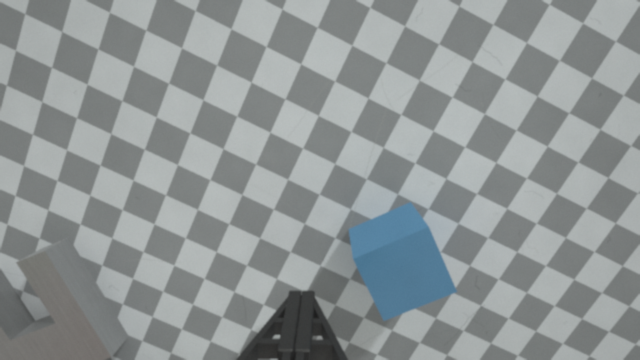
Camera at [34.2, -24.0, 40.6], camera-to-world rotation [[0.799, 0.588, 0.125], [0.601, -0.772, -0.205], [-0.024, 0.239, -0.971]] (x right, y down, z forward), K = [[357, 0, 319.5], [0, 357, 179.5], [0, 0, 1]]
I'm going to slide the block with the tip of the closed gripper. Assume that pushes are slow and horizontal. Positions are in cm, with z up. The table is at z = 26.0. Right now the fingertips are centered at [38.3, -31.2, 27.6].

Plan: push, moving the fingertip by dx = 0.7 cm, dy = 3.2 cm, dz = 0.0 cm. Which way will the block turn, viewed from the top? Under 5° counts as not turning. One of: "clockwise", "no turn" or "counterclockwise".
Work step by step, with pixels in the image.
The push goes from [301, 298] to [364, 250].
In the image, it goes mostly right.
The center of mass is at [398, 257].
The push's line passes above the center of mass.
Pushing right, above the center of mass, turns it clockwise.
Answer: clockwise

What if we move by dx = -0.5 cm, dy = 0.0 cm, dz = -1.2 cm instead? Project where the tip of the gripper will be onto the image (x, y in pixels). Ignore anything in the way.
[294, 276]

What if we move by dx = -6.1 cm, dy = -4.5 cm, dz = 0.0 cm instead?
[120, 294]
